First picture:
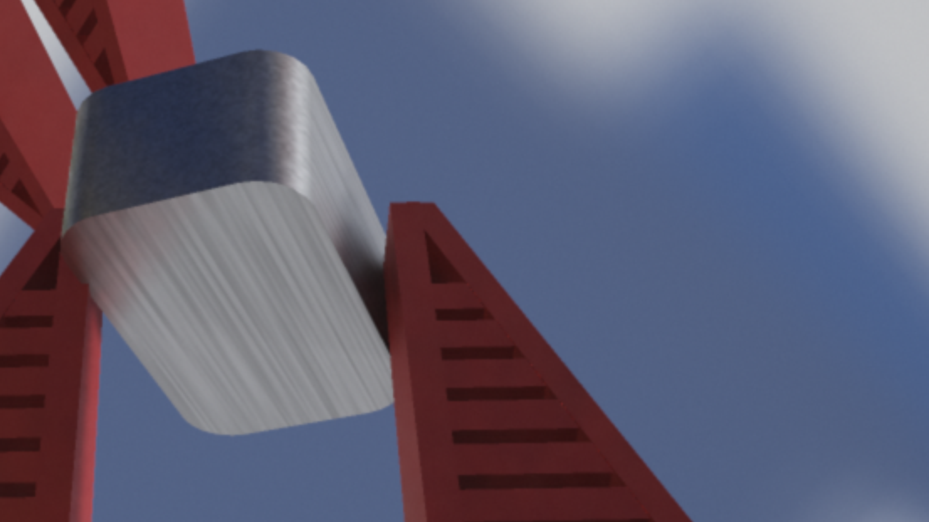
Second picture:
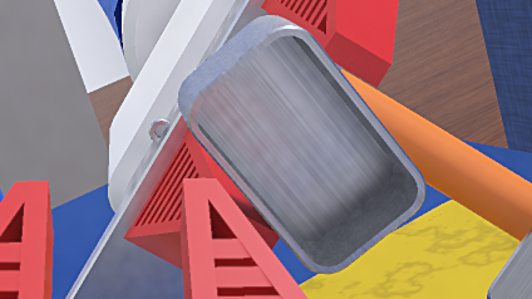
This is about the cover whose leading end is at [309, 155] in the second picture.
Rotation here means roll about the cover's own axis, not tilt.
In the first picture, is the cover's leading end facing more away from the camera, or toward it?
away

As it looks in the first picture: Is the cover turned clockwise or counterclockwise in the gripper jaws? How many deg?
19.8 degrees counterclockwise
